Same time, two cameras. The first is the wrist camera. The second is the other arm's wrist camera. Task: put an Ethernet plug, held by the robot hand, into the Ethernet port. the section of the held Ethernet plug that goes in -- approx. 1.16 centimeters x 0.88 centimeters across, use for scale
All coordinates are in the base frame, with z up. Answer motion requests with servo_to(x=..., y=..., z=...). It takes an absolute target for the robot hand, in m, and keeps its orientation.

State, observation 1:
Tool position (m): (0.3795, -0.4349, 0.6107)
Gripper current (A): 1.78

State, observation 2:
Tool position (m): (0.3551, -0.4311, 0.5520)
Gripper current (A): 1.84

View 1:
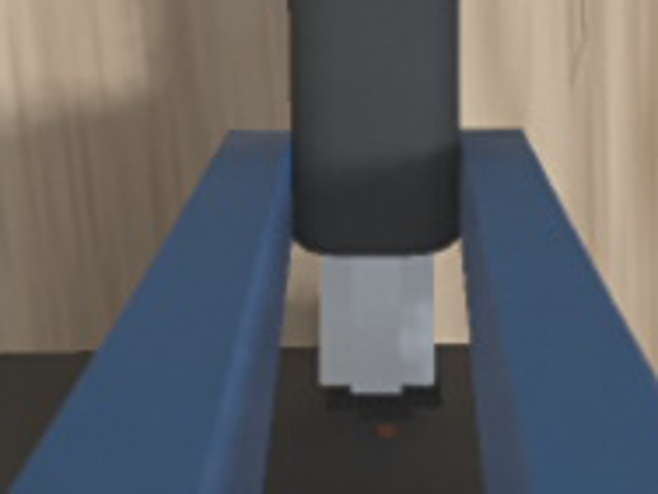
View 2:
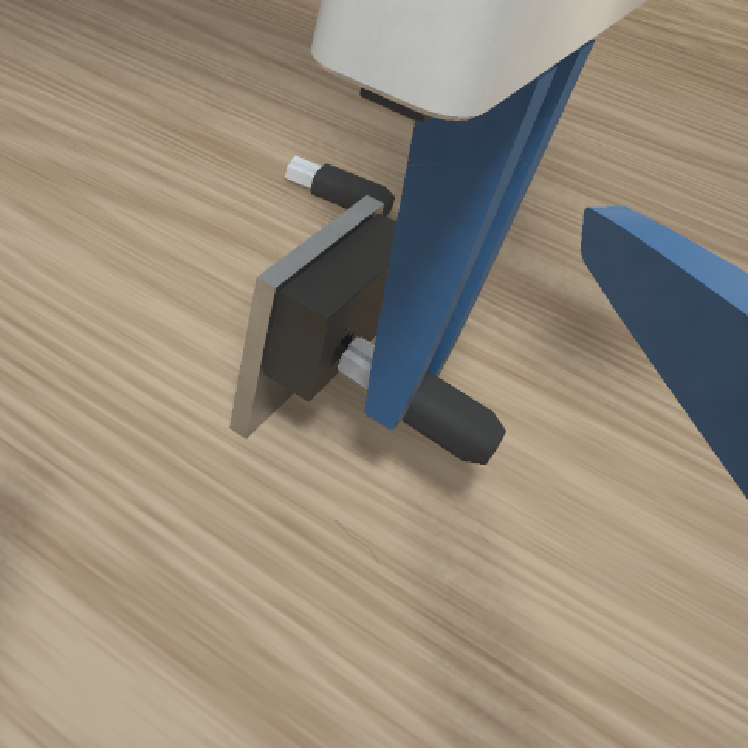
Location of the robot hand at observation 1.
(0.3795, -0.4349, 0.6107)
